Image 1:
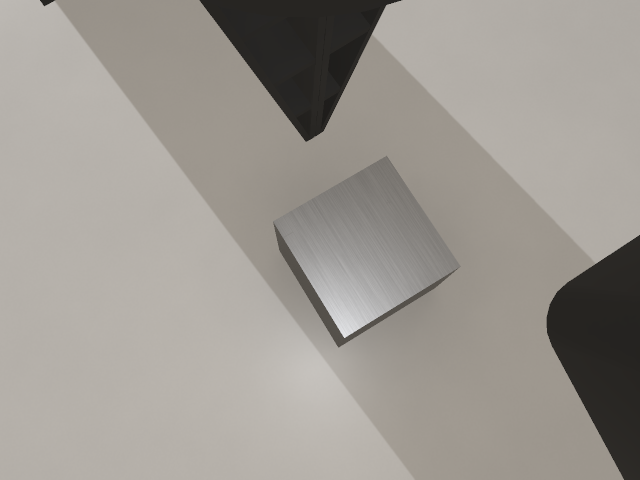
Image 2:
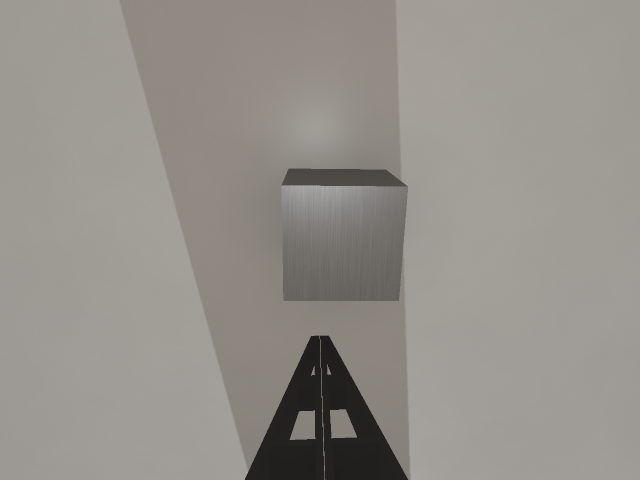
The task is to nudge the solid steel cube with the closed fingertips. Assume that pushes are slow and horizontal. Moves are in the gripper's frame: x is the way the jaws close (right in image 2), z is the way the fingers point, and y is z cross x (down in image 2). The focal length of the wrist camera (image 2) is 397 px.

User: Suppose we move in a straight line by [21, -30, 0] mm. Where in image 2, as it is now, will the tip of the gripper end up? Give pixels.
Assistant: [373, 275]

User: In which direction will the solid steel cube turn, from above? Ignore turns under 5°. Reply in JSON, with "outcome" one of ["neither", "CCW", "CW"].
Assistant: {"outcome": "CCW"}

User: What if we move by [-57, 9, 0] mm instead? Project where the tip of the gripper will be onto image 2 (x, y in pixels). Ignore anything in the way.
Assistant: [182, 371]

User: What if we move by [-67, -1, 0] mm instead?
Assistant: [155, 350]
